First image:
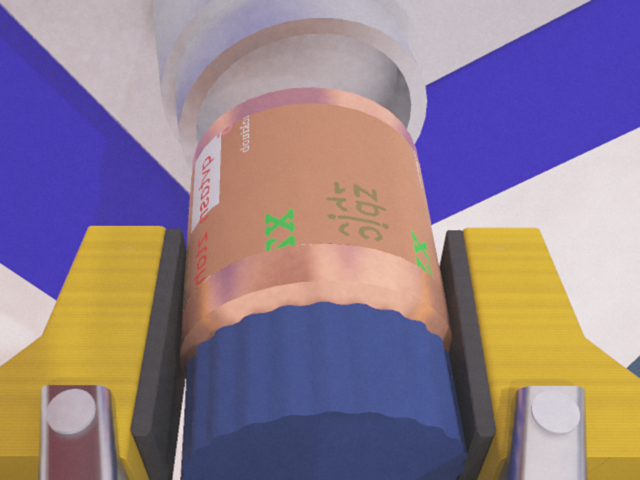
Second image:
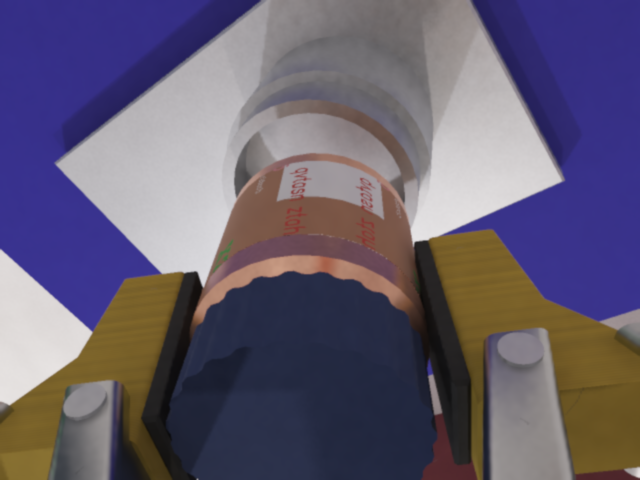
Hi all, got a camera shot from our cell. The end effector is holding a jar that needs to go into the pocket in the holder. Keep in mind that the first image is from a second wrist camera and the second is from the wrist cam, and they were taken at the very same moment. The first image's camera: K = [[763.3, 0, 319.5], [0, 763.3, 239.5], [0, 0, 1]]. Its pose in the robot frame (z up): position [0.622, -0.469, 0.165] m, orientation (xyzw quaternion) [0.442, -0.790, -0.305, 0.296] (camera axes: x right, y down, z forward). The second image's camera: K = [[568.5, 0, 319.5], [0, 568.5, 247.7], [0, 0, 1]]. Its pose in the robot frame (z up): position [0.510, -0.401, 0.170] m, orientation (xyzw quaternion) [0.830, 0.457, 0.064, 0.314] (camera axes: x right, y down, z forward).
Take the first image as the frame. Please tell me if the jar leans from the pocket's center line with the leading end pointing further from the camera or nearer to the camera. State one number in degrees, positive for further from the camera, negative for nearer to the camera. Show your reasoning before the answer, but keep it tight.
If it were straight, the jar would be seen about 45° from end-on
It's seen about 46° from end-on
Its tail end leans 46 - 45 = 1° further from the camera, so its leading end points nearer to the camera
So: -1
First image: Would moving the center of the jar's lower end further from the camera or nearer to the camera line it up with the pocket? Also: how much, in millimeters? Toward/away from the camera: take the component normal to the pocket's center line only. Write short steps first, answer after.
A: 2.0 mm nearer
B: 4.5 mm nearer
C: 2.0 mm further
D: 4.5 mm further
The first image: leading end at [305, 164], pocket at [305, 127]
The second image: leading end at [319, 230], pocket at [317, 195]
Let g be the gap along the axis, d the offset away from the first image's camera, and s the offset to the right in the first image
s ≈ -1.6 mm
In the first image it looks 5.1 mm out along the axis: 0.67 g + 0.74 d + 0.01 s = 5.1
In the second image it looks 5.8 mm out along the axis: 0.54 g - 0.67 d + 0.51 s = 5.8
Solving: g = 9.8 mm, d = -2.0 mm
So: C
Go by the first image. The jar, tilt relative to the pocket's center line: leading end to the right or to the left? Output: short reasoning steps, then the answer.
Leading end at [305, 164]
30 mm back along its center line: [316, 345]
If it were straight, that would be at [352, 337]
The difference has a component of 36.9 px to the left
At about 8.41 px/mm, that's 36.9 / 8.41 = 4.4 mm
Its tail end leans asin(4.4 / 30) = 8° that way, so its leading end points to the right
So: right
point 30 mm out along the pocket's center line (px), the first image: [349, 278]
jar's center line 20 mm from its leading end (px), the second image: [313, 299]
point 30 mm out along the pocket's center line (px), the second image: [281, 296]
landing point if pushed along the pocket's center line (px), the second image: [328, 202]
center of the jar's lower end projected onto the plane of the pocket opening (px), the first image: [292, 120]
